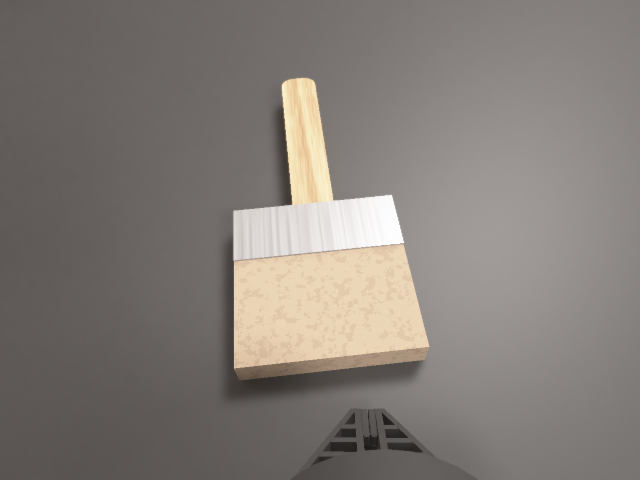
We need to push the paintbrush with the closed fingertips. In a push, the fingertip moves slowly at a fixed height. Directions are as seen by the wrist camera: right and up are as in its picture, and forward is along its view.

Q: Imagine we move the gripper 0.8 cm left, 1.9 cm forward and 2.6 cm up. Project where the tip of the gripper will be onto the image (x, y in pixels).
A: [341, 325]

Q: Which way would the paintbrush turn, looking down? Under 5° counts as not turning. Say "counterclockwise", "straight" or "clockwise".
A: straight
